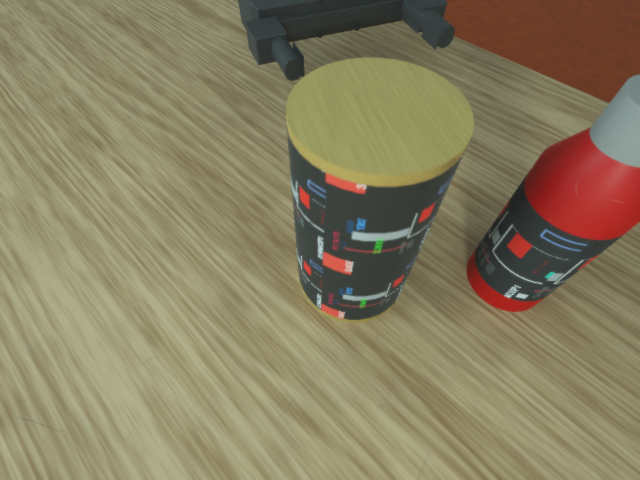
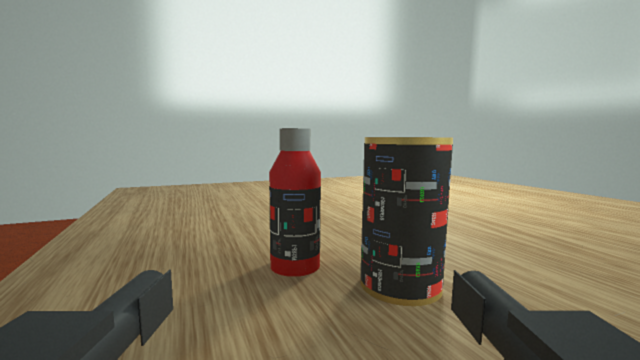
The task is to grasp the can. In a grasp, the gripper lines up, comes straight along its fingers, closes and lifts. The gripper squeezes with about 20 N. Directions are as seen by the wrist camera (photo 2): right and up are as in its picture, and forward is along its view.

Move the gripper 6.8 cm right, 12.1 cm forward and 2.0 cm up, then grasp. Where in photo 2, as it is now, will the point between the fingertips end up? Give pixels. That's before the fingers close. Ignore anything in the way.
(403, 208)

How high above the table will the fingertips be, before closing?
6.7 cm

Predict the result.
It's held firmly, and lifts cleanly.
